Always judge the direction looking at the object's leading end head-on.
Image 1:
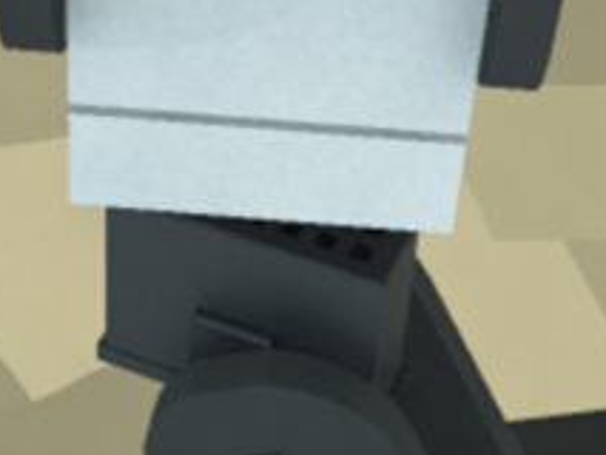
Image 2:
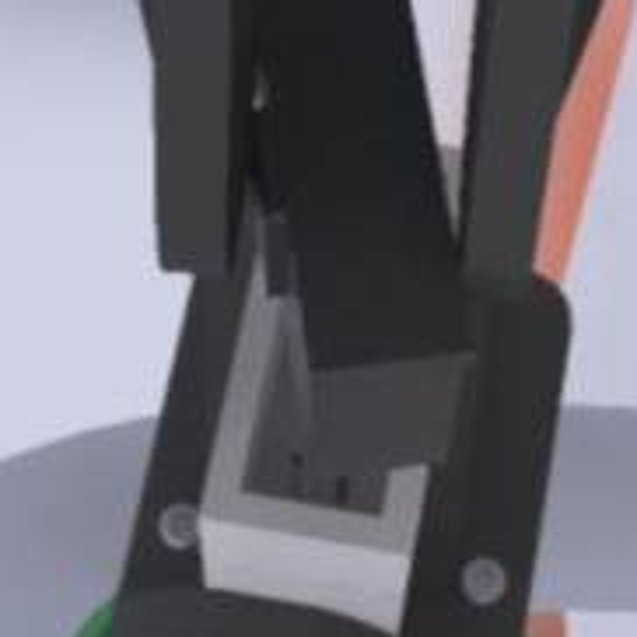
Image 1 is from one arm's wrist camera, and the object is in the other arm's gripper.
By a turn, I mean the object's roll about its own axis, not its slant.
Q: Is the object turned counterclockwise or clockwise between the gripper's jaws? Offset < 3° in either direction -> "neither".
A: clockwise
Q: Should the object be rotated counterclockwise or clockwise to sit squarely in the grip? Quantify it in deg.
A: 13° counterclockwise
